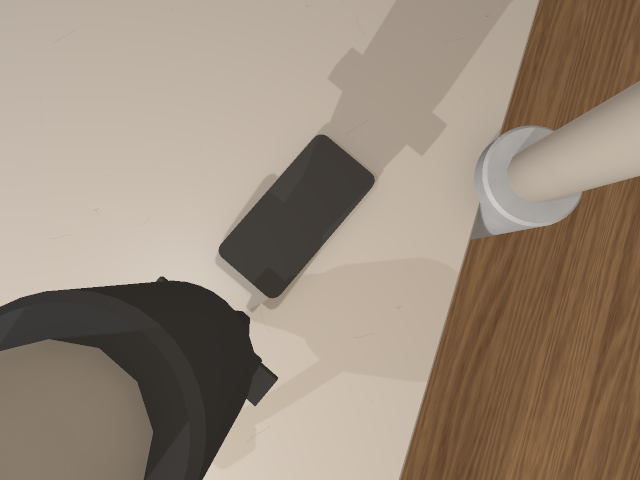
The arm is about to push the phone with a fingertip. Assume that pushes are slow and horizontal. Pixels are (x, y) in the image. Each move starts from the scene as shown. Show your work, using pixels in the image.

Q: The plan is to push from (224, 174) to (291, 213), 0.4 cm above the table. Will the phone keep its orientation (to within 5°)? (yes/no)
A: Center of mass: (297, 215)
Looking along the push, its line passes 0.1 cm right of the center of mass.
That leaves almost no lever to turn it.
Answer: yes

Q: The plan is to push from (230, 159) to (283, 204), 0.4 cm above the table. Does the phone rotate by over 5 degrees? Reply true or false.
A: Center of mass: (297, 215)
Looking along the push, its line passes 0.1 cm right of the center of mass.
That leaves almost no lever to turn it.
Answer: false

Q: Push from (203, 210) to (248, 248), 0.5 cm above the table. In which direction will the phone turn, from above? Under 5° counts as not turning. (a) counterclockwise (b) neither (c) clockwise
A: Center of mass: (297, 215)
Looking along the push, its line passes 5.1 cm right of the center of mass.
Pushing on the right turns it counterclockwise.
Answer: a
